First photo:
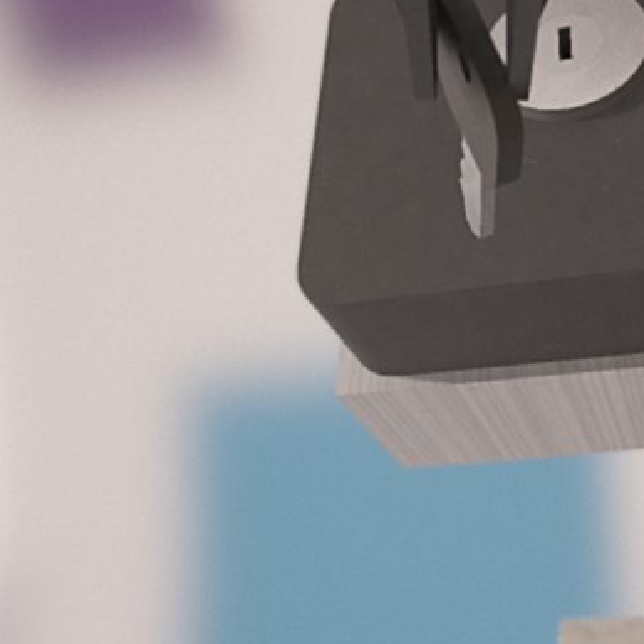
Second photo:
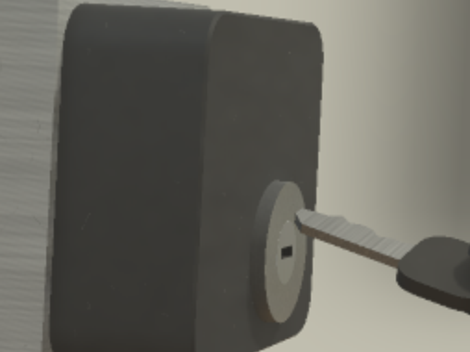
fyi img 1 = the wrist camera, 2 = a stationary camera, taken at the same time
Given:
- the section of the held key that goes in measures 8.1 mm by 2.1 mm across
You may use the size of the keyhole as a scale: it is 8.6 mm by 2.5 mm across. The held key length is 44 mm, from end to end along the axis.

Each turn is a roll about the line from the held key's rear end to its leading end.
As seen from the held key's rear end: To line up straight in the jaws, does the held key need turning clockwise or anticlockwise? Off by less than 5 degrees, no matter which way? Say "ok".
clockwise
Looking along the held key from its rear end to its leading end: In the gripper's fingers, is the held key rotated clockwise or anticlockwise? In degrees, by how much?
anticlockwise, 21.4 degrees
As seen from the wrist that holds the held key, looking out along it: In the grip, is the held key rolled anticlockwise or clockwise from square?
anticlockwise
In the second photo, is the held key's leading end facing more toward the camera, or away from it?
away
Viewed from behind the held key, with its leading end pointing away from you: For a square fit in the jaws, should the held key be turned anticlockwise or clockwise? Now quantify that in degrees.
clockwise, 21.4 degrees
